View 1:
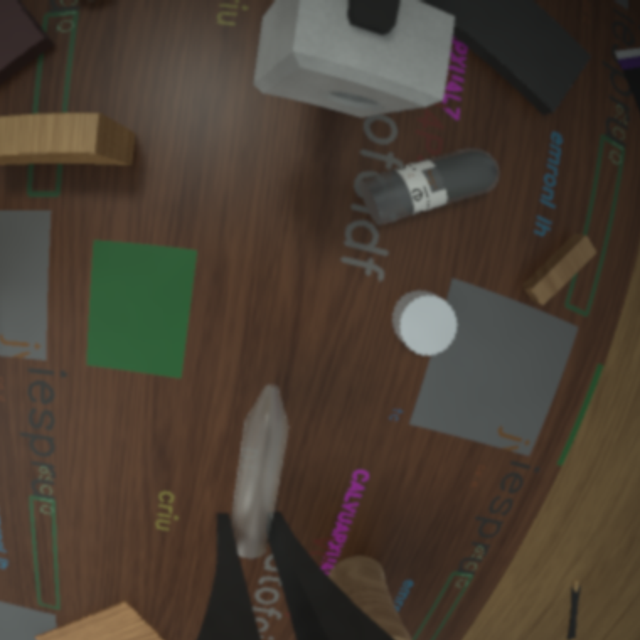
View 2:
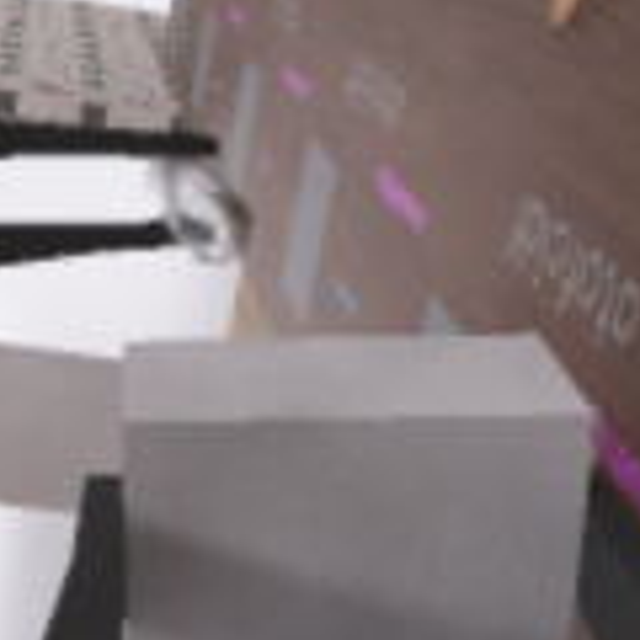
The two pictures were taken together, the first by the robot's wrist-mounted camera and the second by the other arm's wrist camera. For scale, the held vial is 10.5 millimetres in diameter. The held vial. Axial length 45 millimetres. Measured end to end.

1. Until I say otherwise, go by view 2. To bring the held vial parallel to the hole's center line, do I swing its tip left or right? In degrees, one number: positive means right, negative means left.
-8

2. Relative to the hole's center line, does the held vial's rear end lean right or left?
left

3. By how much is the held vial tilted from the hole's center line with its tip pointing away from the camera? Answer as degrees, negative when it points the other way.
-1

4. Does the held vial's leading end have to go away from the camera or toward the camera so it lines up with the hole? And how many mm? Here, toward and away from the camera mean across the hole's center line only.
7.8 mm away

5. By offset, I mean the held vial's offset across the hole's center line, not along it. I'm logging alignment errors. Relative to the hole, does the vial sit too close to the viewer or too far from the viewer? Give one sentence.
It sits too close to the viewer.

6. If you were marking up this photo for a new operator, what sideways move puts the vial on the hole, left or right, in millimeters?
Right, 3.1 mm

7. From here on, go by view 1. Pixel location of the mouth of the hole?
(353, 100)

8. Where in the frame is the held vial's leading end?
(272, 385)

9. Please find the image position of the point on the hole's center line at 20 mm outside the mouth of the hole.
(338, 185)

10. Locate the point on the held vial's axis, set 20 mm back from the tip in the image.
(260, 463)

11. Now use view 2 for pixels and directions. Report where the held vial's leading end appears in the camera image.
(230, 245)

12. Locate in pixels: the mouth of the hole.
(325, 513)

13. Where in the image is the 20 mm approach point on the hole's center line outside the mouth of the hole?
(304, 431)

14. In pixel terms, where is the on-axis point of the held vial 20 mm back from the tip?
(203, 214)

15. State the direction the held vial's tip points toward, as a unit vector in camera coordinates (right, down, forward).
[0.12, 0.33, -0.93]

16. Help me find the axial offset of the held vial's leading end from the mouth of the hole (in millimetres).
67.7

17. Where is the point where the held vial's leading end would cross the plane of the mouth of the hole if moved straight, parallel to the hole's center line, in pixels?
(275, 447)

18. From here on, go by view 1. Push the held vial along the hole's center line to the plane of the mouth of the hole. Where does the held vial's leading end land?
(329, 89)

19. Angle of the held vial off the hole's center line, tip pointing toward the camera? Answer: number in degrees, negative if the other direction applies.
-7

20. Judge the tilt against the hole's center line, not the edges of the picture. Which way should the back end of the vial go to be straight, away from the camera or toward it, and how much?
Away from the camera, 7 degrees.

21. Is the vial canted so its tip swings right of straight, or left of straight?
Left

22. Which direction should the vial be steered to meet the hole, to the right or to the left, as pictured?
It should be steered to the right.

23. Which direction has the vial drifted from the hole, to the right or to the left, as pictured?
It has drifted to the left.
